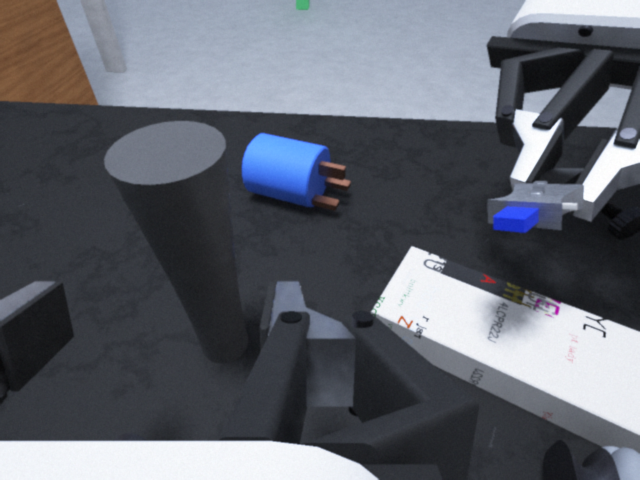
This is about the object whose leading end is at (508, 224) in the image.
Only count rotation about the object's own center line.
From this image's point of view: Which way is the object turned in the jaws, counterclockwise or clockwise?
counterclockwise

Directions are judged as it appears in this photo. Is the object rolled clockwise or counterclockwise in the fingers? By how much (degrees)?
counterclockwise, 16°

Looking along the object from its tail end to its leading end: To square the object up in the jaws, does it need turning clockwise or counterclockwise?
counterclockwise
